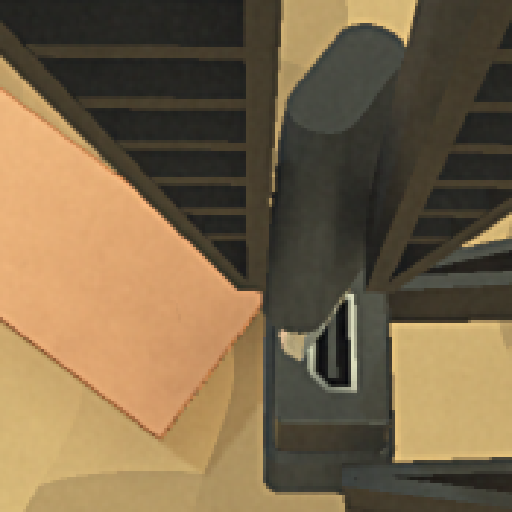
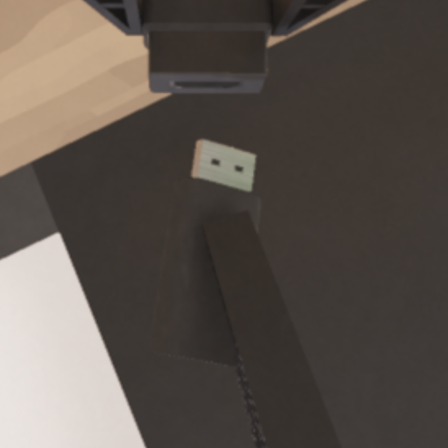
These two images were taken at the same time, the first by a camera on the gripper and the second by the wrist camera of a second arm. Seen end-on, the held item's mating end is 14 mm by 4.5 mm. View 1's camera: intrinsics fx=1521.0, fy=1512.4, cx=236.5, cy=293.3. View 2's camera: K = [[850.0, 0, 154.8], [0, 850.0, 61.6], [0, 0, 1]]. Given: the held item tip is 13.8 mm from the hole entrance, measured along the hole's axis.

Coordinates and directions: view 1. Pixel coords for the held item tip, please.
(311, 320)
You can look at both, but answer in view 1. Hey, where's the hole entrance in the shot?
(332, 341)
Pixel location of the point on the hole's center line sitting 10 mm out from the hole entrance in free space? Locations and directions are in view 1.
(336, 308)
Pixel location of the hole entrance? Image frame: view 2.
(206, 84)
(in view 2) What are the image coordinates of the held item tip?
(224, 148)
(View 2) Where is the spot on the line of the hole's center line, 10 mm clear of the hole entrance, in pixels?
(206, 128)
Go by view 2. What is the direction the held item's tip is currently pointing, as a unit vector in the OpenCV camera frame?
[0.16, -0.93, 0.33]
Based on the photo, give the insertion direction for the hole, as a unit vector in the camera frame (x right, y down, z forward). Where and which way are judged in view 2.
[0.01, -0.96, 0.28]
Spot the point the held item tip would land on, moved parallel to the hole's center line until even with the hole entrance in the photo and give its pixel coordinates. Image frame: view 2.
(223, 88)
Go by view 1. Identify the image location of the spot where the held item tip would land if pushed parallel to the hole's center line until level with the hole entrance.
(307, 366)
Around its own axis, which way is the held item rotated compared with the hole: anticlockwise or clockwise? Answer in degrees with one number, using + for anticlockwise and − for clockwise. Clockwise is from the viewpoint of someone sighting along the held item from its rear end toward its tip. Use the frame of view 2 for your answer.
-29
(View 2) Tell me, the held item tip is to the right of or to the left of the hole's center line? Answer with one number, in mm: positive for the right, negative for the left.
+3.9
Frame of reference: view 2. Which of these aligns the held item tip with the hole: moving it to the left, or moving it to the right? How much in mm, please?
3.9 mm left
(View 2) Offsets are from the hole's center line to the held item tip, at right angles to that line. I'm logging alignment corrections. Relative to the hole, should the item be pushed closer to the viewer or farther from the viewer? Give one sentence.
It should be pushed closer to the viewer.
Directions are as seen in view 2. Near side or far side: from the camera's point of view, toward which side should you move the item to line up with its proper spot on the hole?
Near side
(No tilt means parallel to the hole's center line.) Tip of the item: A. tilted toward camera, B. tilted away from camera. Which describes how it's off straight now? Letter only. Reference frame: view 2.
B
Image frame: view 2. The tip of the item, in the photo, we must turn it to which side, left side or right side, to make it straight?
left
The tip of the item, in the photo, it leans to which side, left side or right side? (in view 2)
right
